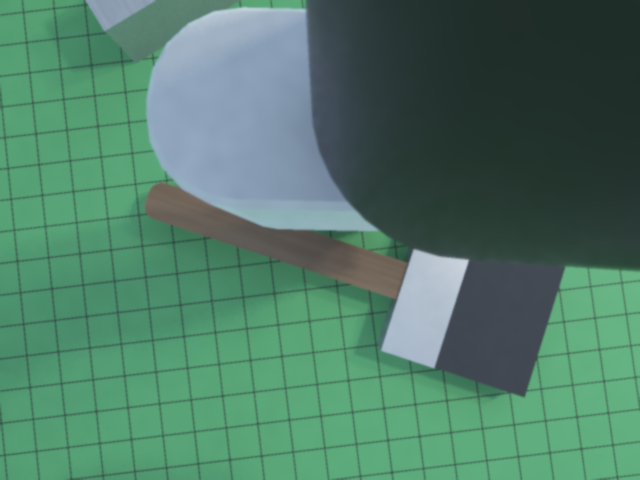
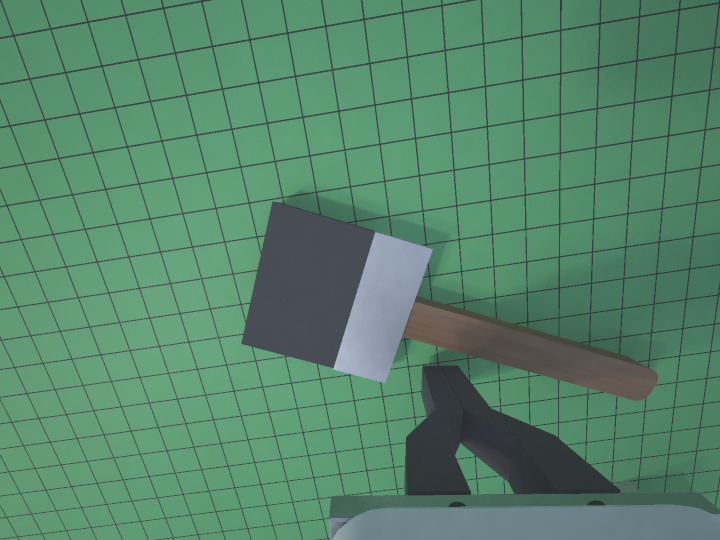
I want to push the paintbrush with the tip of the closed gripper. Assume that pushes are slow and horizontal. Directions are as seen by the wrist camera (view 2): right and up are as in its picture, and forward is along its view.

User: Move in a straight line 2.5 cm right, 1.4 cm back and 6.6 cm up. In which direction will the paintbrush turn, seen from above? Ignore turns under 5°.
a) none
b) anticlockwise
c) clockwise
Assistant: b
